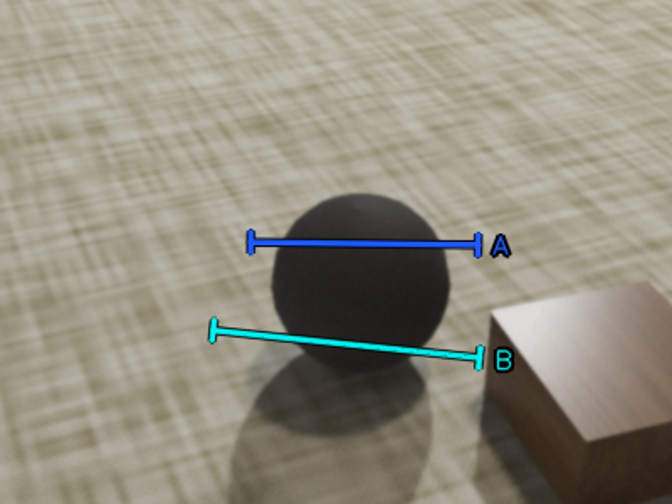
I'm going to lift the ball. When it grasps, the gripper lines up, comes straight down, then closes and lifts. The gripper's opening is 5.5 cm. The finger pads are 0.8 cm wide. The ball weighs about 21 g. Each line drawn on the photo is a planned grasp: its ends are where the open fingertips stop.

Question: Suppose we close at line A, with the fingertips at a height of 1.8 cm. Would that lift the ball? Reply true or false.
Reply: false
